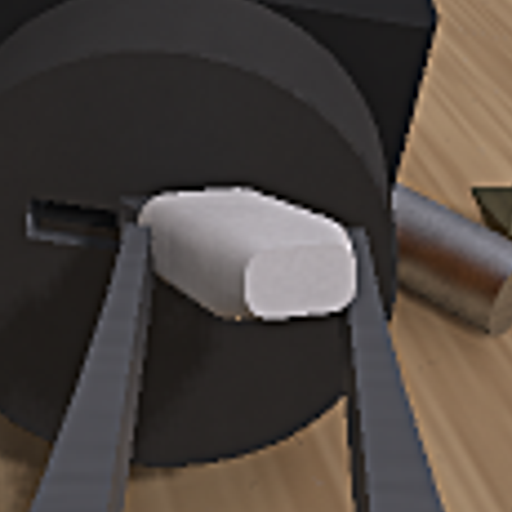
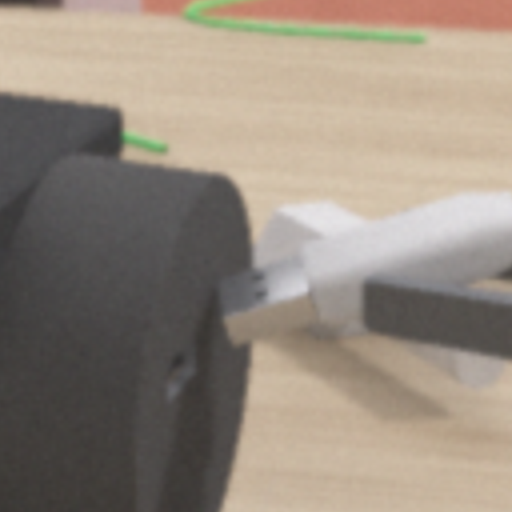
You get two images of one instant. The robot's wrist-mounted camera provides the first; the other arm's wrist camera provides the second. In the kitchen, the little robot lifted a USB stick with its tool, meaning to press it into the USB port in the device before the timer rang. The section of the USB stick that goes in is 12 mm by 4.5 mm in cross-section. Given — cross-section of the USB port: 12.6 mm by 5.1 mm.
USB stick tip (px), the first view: (170, 214)
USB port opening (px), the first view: (82, 226)
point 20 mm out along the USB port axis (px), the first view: (59, 321)
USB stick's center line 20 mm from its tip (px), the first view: (226, 242)
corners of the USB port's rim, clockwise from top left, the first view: (29, 197), (140, 215), (134, 254), (25, 236)
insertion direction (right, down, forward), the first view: [0.05, -0.53, 0.85]
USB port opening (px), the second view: (182, 367)
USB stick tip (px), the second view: (224, 313)
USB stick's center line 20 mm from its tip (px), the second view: (370, 268)
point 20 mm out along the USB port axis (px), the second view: (336, 395)
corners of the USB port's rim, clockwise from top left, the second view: (197, 333), (195, 370), (167, 403), (169, 365)
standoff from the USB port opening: 0.3 cm
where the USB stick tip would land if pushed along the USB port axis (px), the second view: (204, 310)
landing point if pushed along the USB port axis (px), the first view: (172, 203)
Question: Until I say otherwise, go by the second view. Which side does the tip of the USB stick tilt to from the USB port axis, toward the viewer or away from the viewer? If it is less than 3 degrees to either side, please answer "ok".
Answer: toward
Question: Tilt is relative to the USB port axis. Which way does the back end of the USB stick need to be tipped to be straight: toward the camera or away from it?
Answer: The back end needs to be tipped toward the camera.
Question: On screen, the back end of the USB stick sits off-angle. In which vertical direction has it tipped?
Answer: Up
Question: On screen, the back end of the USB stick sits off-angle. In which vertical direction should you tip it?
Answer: Down
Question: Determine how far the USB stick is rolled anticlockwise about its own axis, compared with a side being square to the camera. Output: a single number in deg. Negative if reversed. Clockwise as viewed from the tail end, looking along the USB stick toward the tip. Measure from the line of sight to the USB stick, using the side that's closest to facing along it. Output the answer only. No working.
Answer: 24.7
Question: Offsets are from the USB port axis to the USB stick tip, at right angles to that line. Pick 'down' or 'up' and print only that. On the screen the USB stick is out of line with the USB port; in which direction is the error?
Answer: up
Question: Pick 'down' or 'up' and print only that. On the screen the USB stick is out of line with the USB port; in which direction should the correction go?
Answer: down
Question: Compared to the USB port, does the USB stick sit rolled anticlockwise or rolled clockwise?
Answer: anticlockwise
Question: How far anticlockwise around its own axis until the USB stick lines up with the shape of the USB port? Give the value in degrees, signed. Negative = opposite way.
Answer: -8.8
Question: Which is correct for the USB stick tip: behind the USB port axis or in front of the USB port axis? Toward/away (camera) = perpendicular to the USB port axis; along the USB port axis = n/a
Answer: behind
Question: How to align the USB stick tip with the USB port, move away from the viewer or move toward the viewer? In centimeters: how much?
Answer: 0.7 cm toward
